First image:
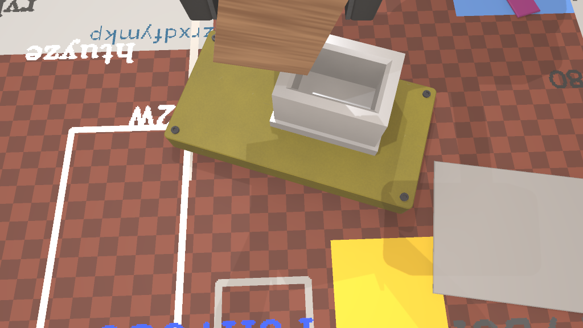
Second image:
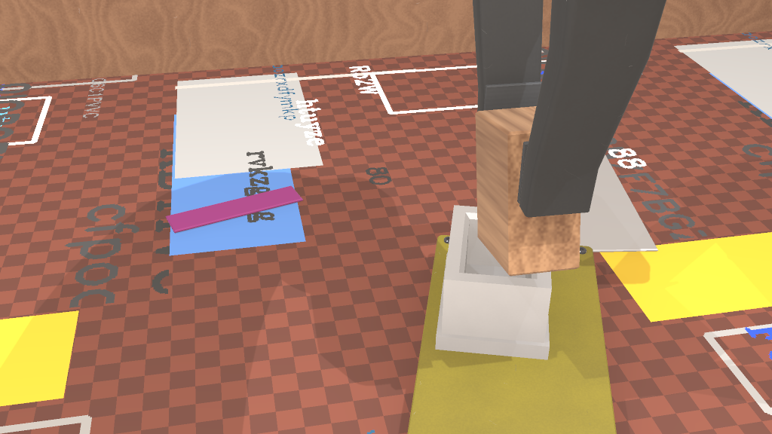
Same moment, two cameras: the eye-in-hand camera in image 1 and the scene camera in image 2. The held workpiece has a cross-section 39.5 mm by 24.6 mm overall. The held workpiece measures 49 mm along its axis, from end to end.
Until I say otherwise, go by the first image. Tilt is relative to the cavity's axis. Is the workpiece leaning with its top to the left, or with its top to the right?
Top to the right

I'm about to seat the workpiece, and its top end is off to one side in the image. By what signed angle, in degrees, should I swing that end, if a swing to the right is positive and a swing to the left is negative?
-14°

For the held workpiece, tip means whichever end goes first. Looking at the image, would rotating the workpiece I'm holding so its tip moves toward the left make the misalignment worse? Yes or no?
Yes

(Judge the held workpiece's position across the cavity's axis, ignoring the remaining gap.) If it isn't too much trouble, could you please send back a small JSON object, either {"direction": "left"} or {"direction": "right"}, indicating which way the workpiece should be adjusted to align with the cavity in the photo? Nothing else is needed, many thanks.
{"direction": "right"}

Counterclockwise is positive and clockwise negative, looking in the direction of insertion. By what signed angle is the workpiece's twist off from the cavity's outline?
+17°

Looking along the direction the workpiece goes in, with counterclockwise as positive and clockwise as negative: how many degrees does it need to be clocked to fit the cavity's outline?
-17°

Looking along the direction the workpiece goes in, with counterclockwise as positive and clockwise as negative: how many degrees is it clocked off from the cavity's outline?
17°

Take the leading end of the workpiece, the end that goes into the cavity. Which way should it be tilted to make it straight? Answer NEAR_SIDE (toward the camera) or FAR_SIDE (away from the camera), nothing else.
FAR_SIDE

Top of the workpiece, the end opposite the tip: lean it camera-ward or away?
Camera-ward

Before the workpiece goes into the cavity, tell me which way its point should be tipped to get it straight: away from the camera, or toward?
Away
